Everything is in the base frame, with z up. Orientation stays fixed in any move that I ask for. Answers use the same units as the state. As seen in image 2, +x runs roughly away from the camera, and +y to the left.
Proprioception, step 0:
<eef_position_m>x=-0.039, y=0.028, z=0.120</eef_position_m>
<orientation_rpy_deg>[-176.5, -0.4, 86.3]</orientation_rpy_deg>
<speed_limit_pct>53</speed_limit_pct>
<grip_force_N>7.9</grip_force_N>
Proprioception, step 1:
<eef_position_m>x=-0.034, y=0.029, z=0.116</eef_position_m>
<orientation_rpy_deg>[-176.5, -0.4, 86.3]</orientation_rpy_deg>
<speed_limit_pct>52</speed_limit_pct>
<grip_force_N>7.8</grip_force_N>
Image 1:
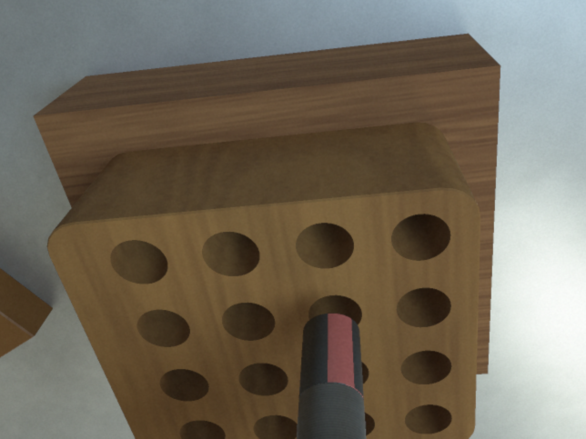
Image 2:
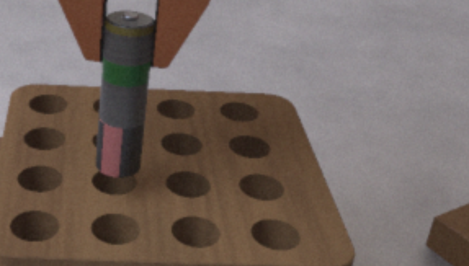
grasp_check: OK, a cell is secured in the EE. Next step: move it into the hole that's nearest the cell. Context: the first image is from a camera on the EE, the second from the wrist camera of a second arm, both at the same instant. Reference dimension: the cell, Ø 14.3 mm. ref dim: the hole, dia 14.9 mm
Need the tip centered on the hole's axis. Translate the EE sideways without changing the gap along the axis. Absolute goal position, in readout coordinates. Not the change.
x=-0.028, y=0.030, z=0.116
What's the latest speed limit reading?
52%
